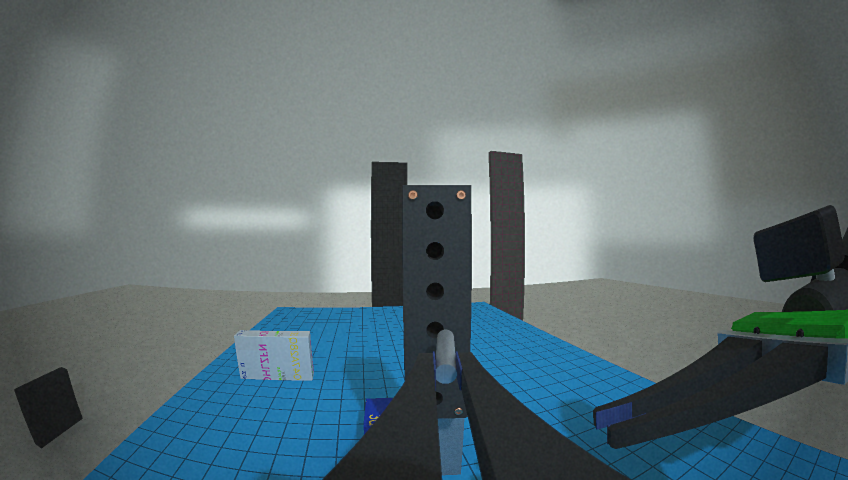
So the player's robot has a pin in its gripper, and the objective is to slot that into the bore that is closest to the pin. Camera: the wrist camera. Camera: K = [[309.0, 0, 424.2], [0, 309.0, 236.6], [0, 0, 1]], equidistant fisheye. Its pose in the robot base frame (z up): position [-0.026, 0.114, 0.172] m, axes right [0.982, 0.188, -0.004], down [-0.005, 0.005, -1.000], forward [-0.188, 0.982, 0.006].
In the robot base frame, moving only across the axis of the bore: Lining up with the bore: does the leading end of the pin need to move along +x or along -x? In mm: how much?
5 mm -x
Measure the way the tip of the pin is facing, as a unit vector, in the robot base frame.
[-0.13, 0.99, 0.02]
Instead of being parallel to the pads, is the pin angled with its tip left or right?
right
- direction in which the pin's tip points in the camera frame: [0.06, -0.02, 1.00]
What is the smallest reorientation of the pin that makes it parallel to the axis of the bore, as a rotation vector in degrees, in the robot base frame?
[-1, 0, 4]
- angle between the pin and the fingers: 4°
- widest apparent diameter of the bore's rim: 18 px
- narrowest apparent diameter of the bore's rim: 17 px
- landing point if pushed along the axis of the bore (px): [443, 329]
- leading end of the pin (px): [445, 337]
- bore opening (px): [435, 330]
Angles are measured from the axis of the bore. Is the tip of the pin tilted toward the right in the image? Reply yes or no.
yes
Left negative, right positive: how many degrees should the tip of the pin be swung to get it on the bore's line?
-4°
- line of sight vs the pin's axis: 20°
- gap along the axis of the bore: 13 mm
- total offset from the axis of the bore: 5 mm
